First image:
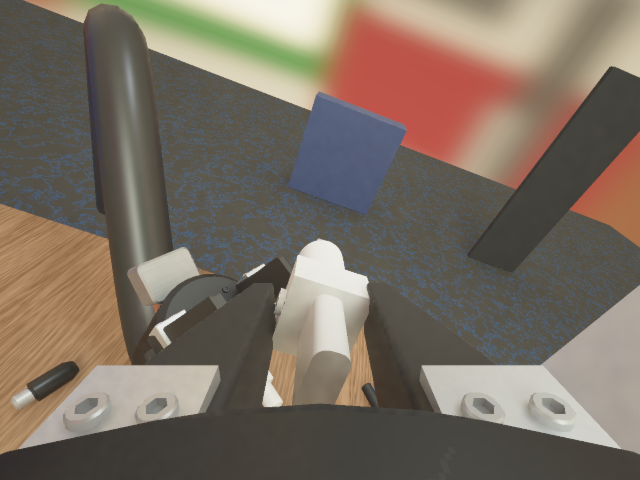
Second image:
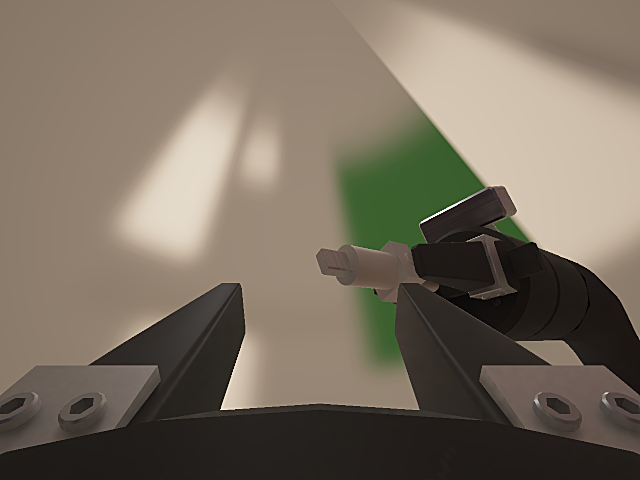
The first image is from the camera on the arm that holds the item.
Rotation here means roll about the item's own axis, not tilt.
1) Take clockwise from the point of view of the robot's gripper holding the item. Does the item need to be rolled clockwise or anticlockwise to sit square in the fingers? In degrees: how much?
Anticlockwise, 19°
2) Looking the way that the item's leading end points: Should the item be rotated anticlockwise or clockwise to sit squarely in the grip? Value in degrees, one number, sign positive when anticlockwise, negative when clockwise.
+19
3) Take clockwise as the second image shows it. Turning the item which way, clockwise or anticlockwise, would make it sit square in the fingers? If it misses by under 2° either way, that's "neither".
Clockwise
